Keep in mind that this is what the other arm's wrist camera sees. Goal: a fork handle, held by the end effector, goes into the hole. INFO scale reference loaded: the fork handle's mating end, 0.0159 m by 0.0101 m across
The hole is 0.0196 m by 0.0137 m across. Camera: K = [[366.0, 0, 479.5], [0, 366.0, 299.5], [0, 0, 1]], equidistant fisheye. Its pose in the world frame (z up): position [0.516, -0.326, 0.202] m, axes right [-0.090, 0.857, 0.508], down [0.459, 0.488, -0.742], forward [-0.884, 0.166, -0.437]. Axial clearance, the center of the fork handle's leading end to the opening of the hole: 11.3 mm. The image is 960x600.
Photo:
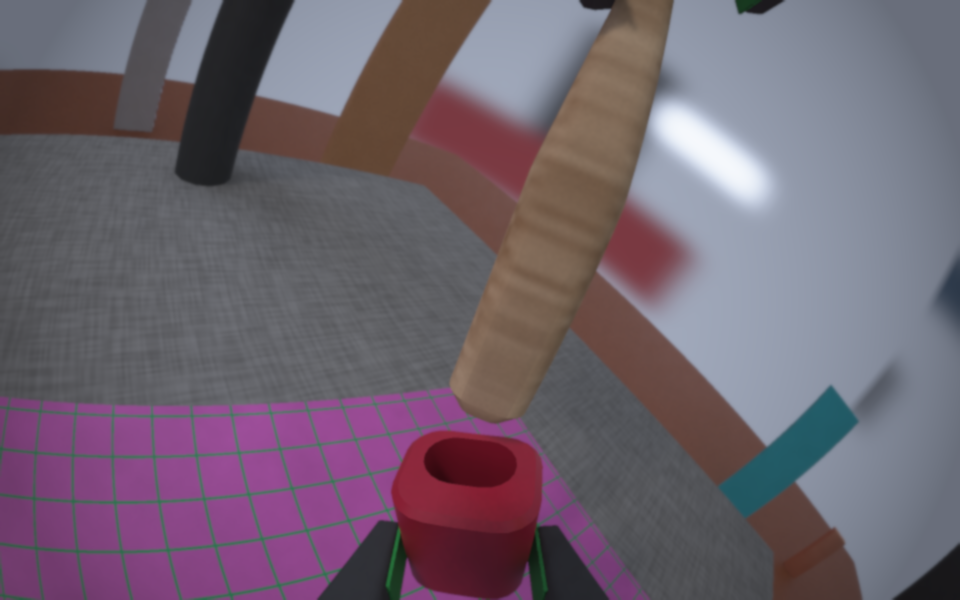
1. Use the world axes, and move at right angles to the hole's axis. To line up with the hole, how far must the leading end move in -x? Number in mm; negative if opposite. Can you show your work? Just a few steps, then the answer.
Move right ≈ -2.2 mm, along [-0.09, 0.87, 0.49]
Move away from the camera ≈ -3.6 mm, along [-0.99, -0.03, -0.13]
x: -2.2 × -0.09 + -3.6 × -0.99 = 3.8 mm
Final answer: -3.8

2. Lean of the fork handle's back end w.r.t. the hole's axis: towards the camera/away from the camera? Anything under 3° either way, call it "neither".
neither

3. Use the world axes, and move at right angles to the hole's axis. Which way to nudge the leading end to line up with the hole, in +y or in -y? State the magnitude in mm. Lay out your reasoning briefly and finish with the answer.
Move right ≈ -2.2 mm, along [-0.09, 0.87, 0.49]
Move away from the camera ≈ -3.6 mm, along [-0.99, -0.03, -0.13]
y: -2.2 × 0.87 + -3.6 × -0.03 = -1.8 mm
Final answer: 1.8 mm -y

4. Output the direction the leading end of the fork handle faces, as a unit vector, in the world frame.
[0.11, 0.20, -0.97]

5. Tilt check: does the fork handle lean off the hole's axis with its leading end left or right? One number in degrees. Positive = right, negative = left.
-18

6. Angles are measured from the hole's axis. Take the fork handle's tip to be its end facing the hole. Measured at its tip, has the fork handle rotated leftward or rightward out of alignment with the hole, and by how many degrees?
Leftward, 18°

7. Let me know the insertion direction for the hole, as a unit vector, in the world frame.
[0.10, 0.50, -0.86]

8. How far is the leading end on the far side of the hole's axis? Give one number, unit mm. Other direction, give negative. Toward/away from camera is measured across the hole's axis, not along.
3.6

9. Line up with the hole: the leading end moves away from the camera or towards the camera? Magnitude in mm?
3.6 mm towards

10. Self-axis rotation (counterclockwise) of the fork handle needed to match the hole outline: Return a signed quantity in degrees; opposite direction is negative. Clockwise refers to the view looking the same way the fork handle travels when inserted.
4

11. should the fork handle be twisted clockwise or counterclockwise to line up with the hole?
counterclockwise
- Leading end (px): (481, 409)
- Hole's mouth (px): (470, 461)
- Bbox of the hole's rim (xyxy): [423, 437, 516, 487]
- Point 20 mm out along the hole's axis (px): (470, 384)
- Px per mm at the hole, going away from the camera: 3.4
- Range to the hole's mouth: 7.9 cm
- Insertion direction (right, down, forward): [-0.02, 0.93, 0.37]
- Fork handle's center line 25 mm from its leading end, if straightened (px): (484, 291)
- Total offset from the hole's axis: 4.2 mm
